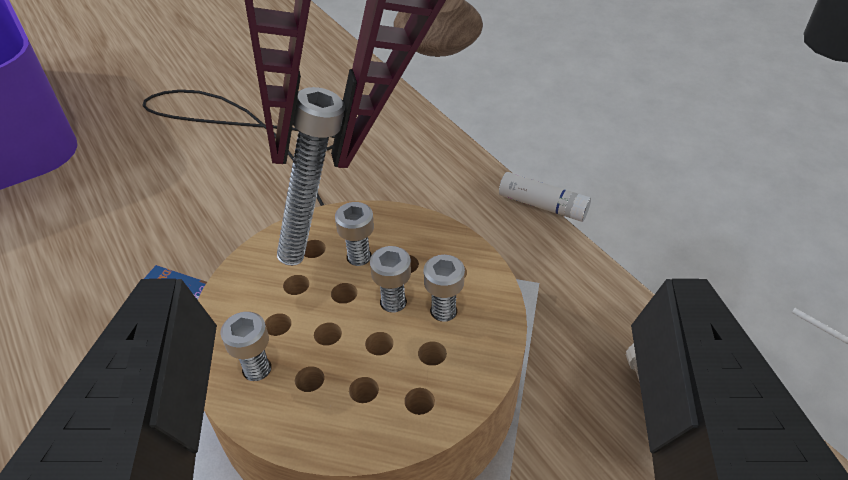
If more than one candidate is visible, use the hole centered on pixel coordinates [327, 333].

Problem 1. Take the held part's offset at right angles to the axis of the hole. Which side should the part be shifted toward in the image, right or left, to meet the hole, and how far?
Right, 7.6 mm

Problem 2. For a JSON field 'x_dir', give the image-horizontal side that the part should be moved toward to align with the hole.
right

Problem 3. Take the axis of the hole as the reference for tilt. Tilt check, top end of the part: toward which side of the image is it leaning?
Right

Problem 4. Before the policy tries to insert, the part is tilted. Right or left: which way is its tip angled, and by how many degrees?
Left, 17 degrees

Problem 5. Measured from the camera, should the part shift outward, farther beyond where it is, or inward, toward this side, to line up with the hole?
Inward
